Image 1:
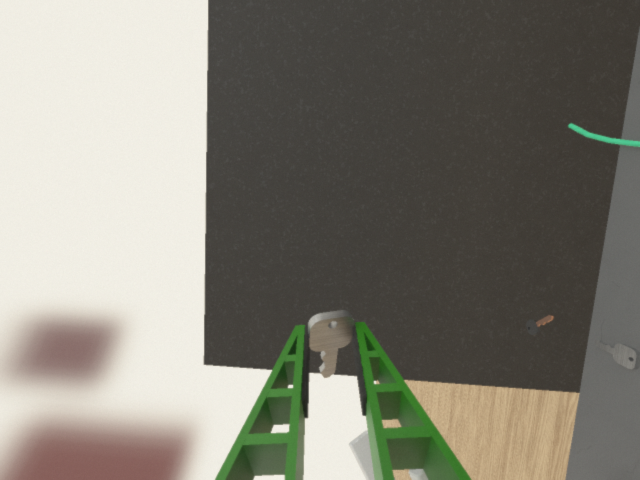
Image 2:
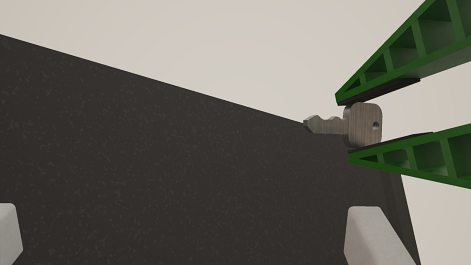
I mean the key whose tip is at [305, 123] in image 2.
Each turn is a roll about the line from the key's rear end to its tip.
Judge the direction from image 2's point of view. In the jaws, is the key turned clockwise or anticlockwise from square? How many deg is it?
Clockwise, 13°
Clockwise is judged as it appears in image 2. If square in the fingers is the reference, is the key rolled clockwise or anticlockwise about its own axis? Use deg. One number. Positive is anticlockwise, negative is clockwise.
-13
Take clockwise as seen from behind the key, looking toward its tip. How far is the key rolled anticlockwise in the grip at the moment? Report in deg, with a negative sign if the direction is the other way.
13
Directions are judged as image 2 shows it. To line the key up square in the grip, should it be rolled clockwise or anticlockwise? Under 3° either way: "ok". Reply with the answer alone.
Anticlockwise
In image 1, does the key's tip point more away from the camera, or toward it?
Away
